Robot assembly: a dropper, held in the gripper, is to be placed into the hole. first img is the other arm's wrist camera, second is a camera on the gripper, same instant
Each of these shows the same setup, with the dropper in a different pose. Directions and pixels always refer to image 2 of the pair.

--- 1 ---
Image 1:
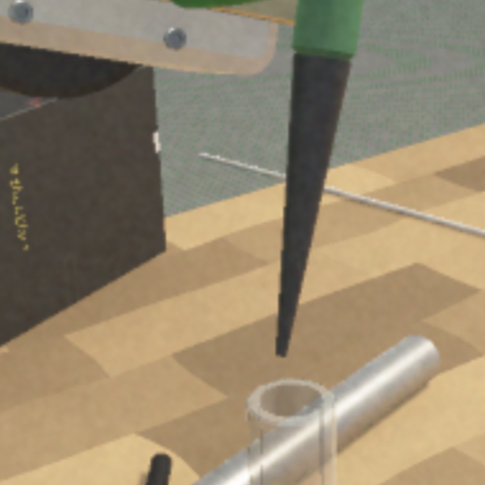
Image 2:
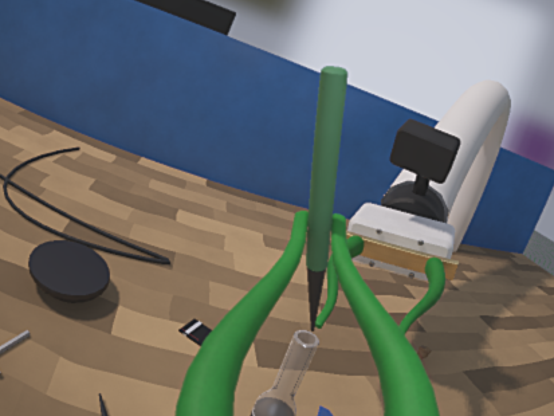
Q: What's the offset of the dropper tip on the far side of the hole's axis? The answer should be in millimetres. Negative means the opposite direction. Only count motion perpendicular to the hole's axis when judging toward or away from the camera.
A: -1.2
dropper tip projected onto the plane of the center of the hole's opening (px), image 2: [308, 340]

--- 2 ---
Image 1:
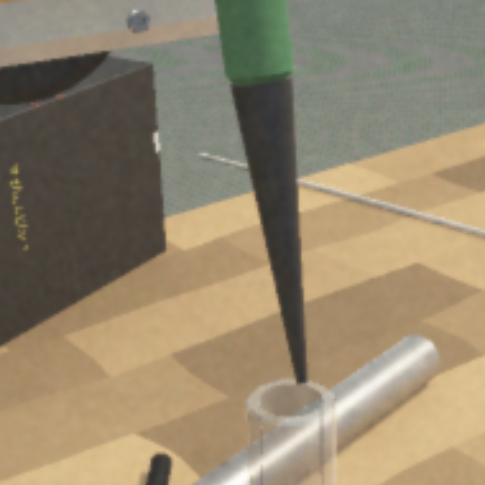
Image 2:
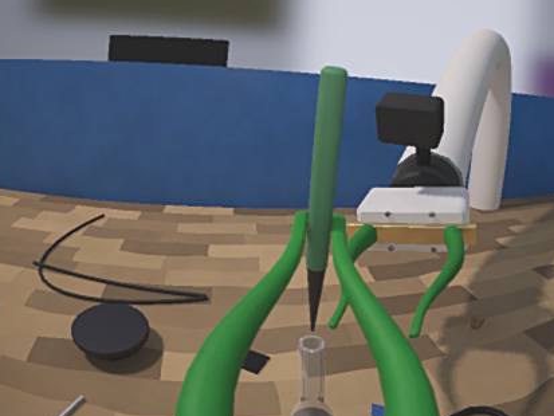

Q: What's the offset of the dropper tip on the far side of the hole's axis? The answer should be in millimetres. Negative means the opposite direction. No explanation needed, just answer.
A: 3.7
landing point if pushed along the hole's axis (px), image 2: [312, 338]

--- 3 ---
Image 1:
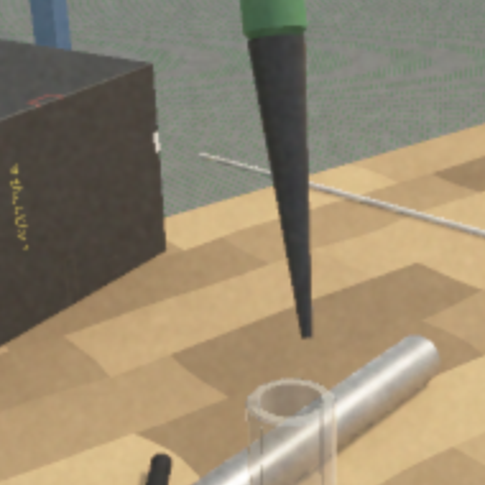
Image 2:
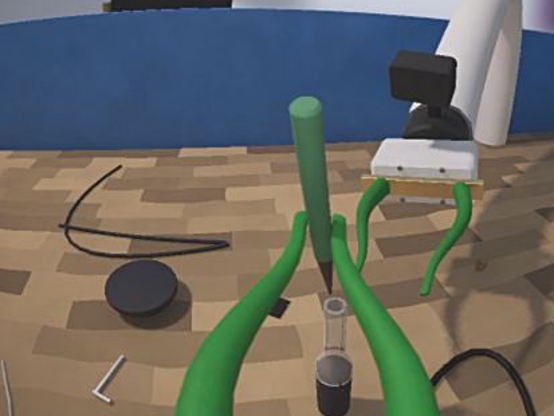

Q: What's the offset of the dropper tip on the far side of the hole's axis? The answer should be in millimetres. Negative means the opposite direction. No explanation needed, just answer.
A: -0.2
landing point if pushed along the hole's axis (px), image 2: [330, 305]

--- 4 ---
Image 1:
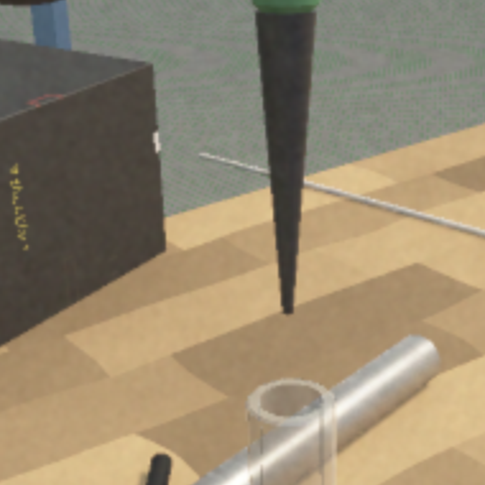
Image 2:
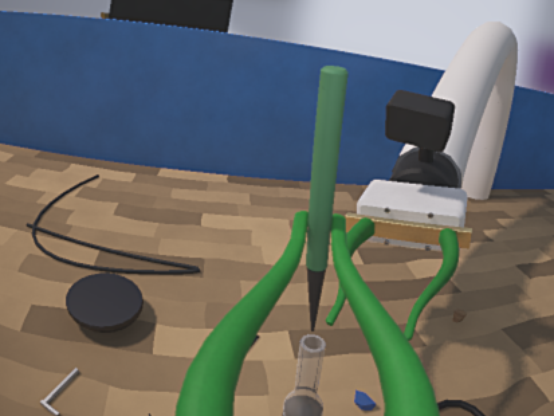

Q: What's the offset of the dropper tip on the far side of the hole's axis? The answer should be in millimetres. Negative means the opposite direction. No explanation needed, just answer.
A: -3.4
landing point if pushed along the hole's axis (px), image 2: [310, 347]

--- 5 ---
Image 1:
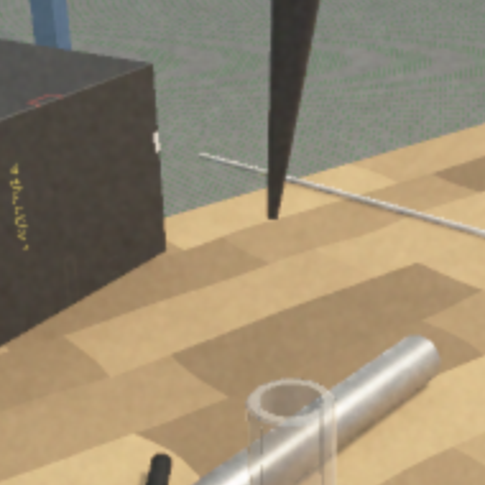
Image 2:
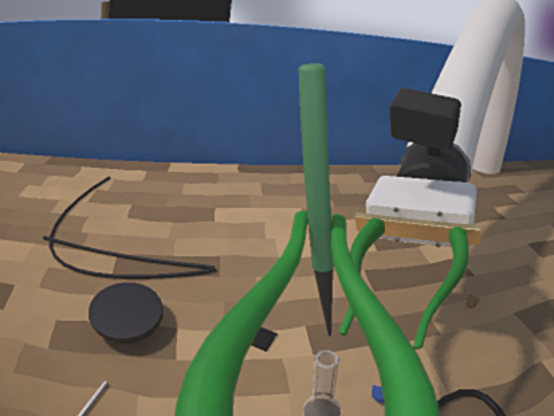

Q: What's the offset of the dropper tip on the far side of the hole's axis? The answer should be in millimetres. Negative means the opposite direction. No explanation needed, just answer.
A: -4.8
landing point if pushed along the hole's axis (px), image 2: [326, 366]

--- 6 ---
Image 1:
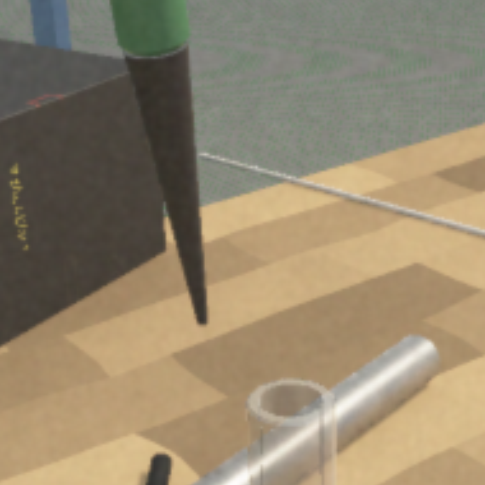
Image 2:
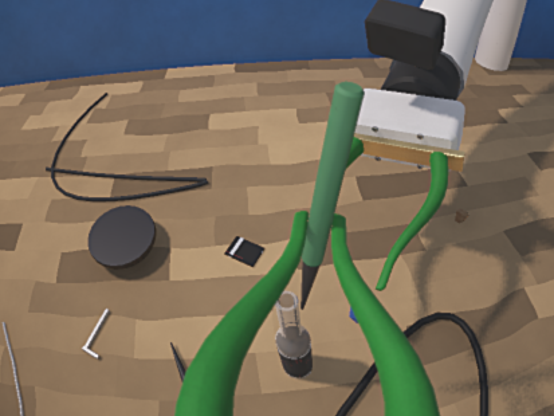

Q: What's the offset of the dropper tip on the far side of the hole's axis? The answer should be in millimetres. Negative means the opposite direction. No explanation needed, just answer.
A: -10.4
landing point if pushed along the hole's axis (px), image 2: [302, 316]
